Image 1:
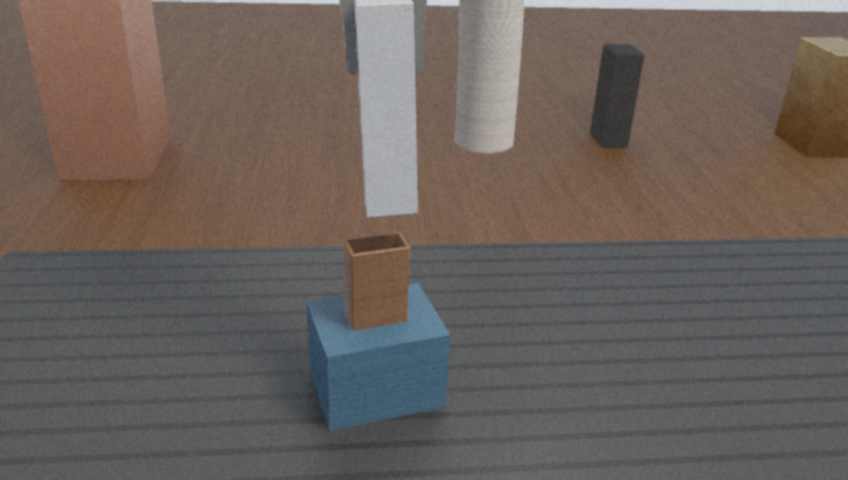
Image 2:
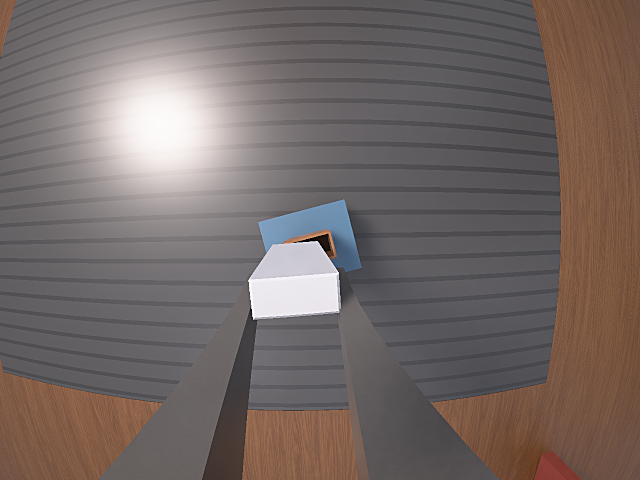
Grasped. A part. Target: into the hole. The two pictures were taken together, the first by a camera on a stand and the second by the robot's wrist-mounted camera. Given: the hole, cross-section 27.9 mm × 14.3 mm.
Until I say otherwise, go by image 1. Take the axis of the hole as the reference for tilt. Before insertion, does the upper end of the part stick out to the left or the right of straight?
left
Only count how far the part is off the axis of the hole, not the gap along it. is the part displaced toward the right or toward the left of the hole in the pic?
toward the right
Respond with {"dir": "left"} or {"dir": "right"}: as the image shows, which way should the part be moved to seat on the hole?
{"dir": "left"}
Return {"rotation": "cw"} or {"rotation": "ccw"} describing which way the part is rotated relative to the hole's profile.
{"rotation": "cw"}
